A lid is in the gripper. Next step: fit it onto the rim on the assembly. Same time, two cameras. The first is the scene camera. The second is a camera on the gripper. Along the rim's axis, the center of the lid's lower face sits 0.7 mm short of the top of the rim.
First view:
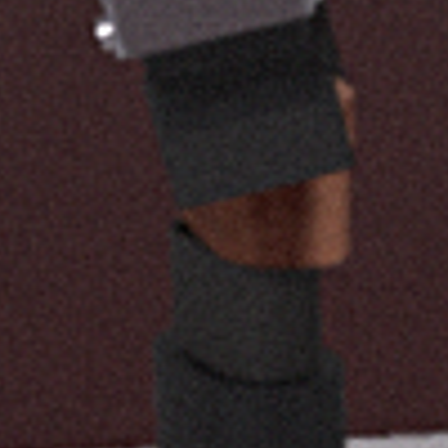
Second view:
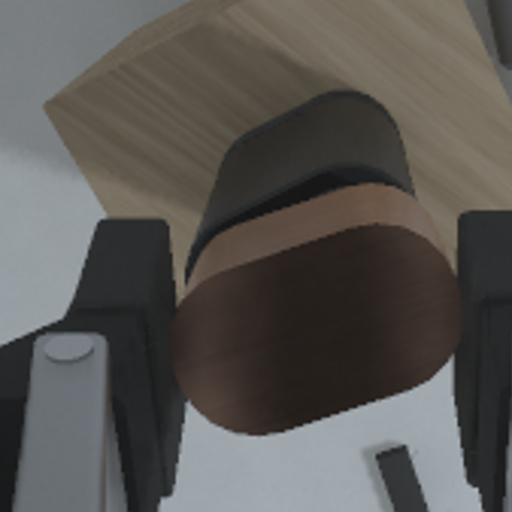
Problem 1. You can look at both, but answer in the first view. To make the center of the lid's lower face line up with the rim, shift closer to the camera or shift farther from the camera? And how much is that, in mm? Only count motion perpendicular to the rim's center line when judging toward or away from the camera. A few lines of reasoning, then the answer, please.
The first view: leading end at [267, 236], rim at [243, 236]
The second view: leading end at [318, 277], rim at [303, 302]
Let g be the gap along the axis, d the offset away from the first view's camera, and s the offset to the right in the first view
s ≈ 3.5 mm
In the first view it looks 0.0 mm out along the axis: 0.96 g + 0.29 d = 0.0
In the second view it looks 1.8 mm across the axis (right is positive): -0.99 d - 0.1 s = 1.8
Solving: g = 0.7 mm, d = -2.2 mm
So: 2.2 mm farther
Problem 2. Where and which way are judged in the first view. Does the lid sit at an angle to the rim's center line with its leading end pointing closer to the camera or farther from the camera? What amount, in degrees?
0°
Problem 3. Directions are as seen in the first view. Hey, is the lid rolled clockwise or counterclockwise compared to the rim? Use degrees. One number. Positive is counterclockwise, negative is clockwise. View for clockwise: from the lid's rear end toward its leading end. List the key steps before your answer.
Across its leading end, its midline runs from [202, 240] to [330, 231]
Matched to the rim, that would run from [205, 243] to [327, 229]
So it's rolled about 8° clockwise
So: -8
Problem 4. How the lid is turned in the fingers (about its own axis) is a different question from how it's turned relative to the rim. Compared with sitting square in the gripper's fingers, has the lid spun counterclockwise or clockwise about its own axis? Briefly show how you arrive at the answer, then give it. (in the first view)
Across its leading end, its midline runs from [202, 240] to [330, 231]
Square in the fingers, that would run from [199, 234] to [334, 237]
So it's rolled about 18° counterclockwise
So: Counterclockwise
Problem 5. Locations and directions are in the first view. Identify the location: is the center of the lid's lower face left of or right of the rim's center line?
Right
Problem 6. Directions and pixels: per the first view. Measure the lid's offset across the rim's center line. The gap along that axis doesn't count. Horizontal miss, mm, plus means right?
3.5 mm
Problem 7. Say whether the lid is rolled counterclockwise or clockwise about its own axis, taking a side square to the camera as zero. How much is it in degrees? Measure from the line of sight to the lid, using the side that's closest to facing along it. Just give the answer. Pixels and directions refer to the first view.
18° counterclockwise
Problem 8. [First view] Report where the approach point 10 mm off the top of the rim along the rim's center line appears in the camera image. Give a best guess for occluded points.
[241, 173]
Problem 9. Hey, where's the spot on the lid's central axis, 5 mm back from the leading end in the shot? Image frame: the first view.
[267, 204]
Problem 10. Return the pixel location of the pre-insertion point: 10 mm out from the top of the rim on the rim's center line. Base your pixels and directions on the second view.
[301, 327]
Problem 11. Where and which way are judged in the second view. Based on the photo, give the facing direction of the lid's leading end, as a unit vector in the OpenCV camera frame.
[-0.07, -0.31, 0.95]
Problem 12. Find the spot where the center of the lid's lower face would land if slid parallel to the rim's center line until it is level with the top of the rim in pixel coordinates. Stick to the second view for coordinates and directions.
[318, 276]
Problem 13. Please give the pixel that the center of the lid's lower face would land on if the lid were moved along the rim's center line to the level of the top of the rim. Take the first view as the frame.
[267, 240]
